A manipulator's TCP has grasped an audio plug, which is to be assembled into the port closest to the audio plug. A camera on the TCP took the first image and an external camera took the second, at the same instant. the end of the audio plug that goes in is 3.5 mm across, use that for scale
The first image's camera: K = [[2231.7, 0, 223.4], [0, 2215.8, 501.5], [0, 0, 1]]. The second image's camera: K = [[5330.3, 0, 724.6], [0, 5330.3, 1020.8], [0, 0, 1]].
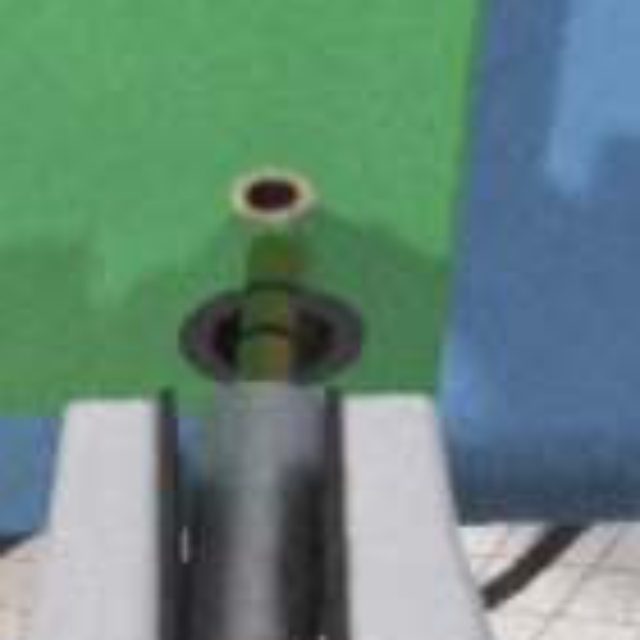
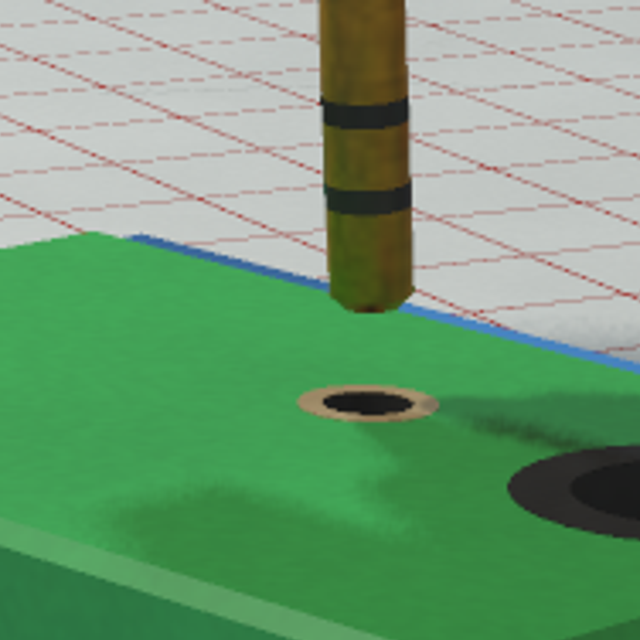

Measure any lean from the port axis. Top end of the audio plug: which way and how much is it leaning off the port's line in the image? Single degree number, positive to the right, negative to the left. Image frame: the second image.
-3°
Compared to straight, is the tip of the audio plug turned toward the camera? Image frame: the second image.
No
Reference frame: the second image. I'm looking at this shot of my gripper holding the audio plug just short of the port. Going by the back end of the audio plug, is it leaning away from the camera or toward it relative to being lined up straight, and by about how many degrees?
Toward the camera, 3°
